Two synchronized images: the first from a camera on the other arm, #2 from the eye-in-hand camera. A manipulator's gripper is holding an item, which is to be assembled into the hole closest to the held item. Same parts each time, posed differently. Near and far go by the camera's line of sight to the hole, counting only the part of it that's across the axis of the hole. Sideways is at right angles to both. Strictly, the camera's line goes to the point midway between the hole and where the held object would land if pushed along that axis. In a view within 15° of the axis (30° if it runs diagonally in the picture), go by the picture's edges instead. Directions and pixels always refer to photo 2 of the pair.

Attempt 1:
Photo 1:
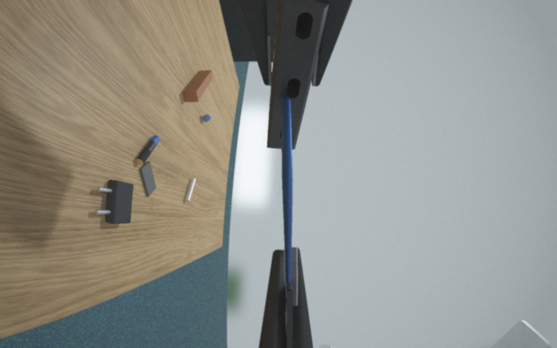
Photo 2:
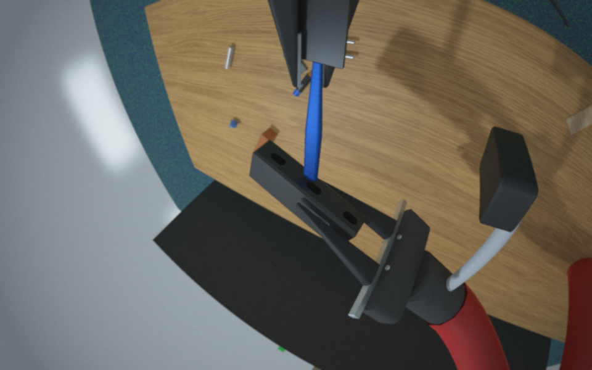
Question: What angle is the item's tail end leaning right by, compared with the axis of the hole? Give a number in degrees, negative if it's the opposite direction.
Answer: -16.9
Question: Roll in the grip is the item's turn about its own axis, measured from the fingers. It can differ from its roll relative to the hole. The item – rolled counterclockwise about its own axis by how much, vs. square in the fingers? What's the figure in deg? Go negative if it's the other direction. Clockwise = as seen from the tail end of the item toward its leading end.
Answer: -32.0

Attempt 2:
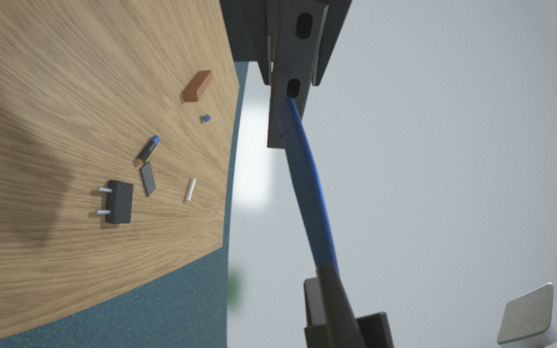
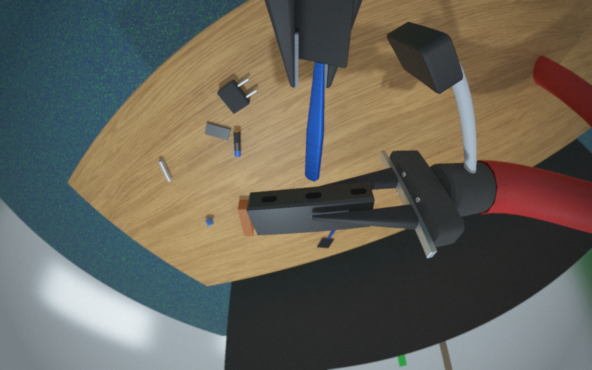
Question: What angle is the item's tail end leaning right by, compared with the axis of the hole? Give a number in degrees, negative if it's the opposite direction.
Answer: 7.1
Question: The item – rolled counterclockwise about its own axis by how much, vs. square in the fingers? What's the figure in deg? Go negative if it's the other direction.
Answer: -26.0

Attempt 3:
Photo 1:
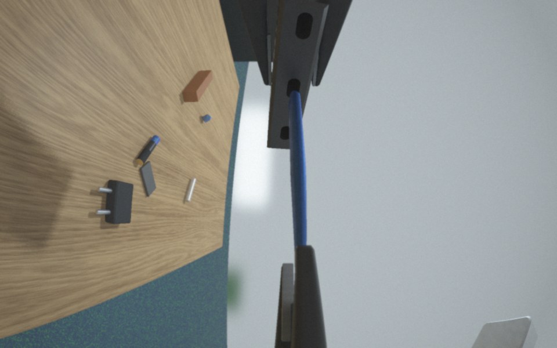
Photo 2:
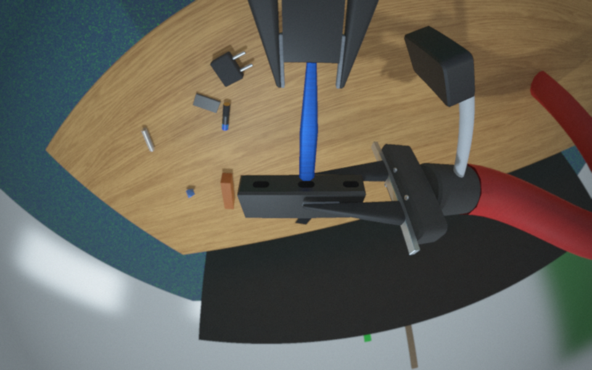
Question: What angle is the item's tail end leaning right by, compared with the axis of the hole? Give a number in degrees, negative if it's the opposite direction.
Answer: 0.0
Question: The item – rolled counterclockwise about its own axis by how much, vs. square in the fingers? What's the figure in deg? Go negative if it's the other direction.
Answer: 0.0

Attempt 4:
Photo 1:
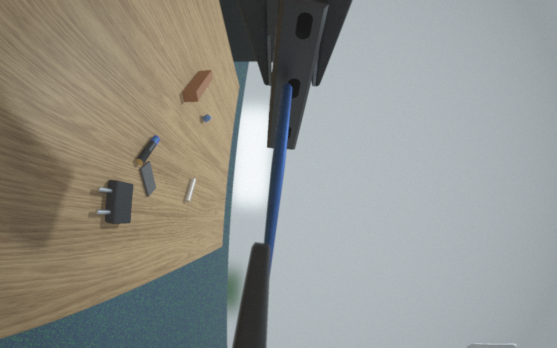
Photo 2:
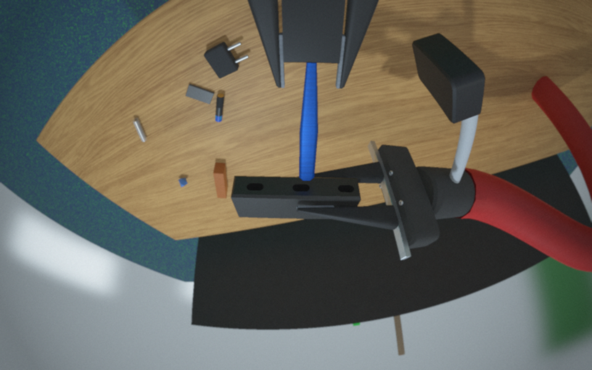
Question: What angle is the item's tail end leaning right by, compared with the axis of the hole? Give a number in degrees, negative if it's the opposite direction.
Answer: -2.9
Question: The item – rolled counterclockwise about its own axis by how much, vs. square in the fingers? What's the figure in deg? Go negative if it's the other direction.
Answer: 0.0

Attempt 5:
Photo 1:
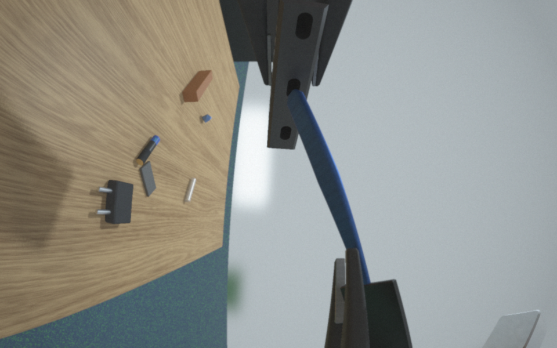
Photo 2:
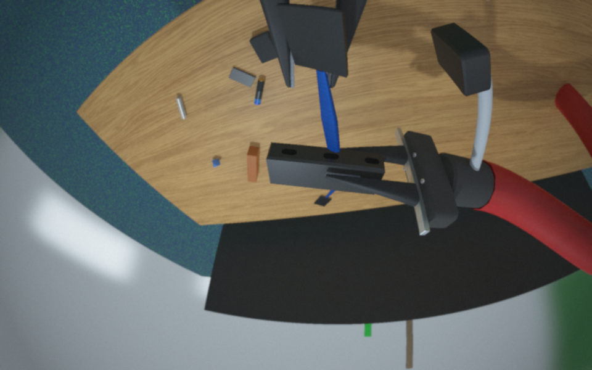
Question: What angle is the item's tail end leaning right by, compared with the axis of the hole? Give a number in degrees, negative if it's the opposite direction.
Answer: -7.5
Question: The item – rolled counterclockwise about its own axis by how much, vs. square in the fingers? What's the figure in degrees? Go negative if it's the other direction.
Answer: -28.7
